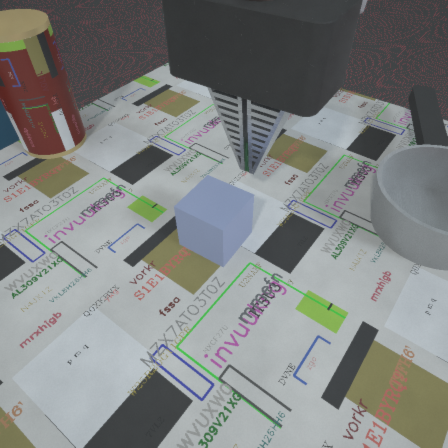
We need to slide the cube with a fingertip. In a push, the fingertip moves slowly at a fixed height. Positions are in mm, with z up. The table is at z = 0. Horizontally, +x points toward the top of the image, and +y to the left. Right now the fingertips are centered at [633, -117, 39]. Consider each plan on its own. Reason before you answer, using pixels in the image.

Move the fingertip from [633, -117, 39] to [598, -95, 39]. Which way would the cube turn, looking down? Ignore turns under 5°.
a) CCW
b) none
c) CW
Center of mass: [215, 220]
Path: [249, 169] to [222, 197]
The line of the push goes through the center of mass.
That leaves almost no lever to turn it.
Answer: b

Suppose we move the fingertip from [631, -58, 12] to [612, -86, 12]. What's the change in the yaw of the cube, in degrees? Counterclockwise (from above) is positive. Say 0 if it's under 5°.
Center of mass: [215, 220]
Path: [181, 194] to [213, 209]
Looking along the push, its line passes 17 mm left of the center of mass.
Pushing on the left turns it clockwise.
Answer: -27

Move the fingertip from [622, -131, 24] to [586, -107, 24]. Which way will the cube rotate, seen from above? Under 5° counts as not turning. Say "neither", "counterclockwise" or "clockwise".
Center of mass: [215, 220]
Path: [264, 191] to [238, 221]
Looking along the push, its line passes 17 mm left of the center of mass.
Pushing on the left turns it clockwise.
Answer: clockwise
